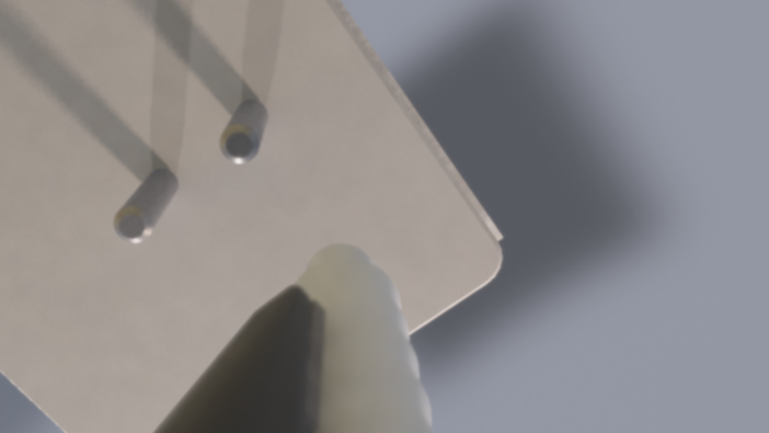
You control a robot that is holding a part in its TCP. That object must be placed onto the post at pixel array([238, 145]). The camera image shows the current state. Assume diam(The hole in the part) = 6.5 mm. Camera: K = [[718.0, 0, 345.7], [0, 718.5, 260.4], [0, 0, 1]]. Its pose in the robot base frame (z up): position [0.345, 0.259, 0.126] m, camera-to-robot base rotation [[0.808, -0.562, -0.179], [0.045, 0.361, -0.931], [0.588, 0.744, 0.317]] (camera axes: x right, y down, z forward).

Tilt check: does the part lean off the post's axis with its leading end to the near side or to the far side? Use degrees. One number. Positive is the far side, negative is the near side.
0

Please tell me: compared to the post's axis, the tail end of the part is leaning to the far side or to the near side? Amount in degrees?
0°

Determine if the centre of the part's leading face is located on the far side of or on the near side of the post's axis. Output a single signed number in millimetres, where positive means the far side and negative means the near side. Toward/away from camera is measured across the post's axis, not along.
20

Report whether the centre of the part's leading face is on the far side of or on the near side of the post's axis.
Far side

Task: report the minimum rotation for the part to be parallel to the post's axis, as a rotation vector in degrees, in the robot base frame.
[0, 0, 0]

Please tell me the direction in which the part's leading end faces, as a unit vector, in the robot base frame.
[0.00, -1.00, 0.00]

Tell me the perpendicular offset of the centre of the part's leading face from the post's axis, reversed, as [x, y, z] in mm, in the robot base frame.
[0.1, 0.0, -26.3]

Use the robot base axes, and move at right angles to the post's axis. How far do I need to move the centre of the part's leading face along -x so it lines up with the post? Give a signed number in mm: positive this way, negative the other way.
0
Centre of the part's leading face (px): (340, 275)
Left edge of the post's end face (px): (225, 144)
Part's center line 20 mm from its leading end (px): (345, 331)
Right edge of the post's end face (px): (252, 146)
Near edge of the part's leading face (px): (344, 243)
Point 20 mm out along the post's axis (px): (224, 178)

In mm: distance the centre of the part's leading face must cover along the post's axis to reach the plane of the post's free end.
Unclear from nearly end-on: roughly 0 to 6 mm. A look from the side would settle it.
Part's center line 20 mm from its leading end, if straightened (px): (345, 331)
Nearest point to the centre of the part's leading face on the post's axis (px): (238, 147)
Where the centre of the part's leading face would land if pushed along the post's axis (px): (340, 272)
